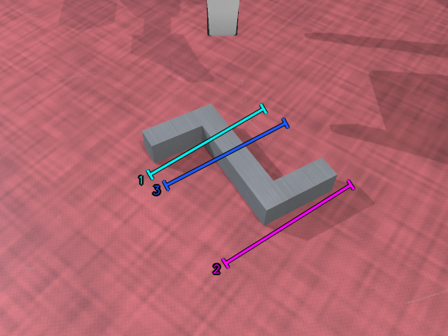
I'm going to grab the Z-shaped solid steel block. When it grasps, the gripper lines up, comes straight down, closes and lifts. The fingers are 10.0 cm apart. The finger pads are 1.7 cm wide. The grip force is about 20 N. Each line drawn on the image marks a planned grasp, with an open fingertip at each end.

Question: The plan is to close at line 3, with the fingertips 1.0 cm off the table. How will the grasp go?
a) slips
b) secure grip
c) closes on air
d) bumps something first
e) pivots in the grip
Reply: b
